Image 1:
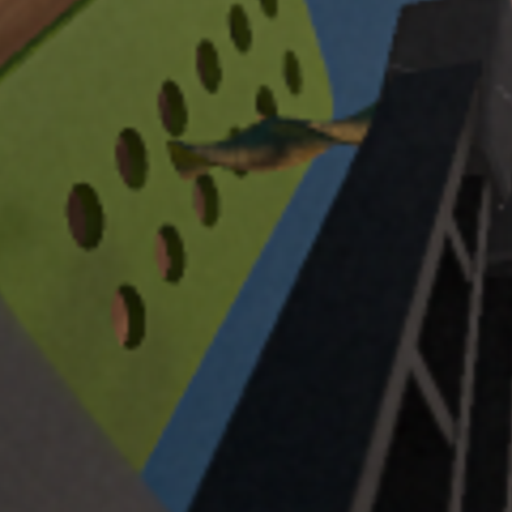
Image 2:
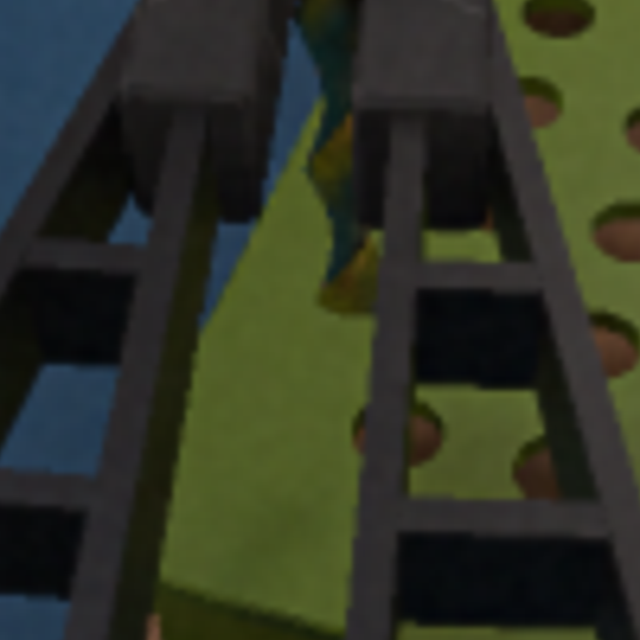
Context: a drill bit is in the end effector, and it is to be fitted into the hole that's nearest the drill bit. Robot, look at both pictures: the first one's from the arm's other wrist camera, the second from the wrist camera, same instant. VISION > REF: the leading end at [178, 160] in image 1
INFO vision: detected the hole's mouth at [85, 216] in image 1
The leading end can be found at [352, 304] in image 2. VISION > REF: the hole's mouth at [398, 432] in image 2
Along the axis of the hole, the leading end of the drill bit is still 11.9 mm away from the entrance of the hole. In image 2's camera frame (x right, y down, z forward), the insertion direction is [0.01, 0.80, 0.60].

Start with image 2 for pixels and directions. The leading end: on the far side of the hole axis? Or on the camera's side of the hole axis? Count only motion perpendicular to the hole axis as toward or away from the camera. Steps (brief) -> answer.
Image 2: leading end at [352, 304], hole at [398, 432]
Image 1: leading end at [178, 160], hole at [85, 216]
Let g be the gap along the axis, d the offset away from image 2's camera, and s the offset to the right in image 2
s ≈ -3.1 mm
In image 2 it looks 9.4 mm out along the axis: 0.58 g + 0.81 d + 0.02 s = 9.4
In image 1 it looks 9.9 mm out along the axis: 0.84 g + 0.37 d + 0.39 s = 9.9
Solving: g = 11.8 mm, d = 3.2 mm
So: far side
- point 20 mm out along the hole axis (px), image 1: [257, 194]
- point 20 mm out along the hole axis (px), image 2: [395, 261]
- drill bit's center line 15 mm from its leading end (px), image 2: [343, 157]
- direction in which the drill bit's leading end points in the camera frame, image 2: [0.02, 0.81, 0.58]
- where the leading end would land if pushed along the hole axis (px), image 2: [356, 402]
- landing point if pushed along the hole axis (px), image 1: [79, 175]
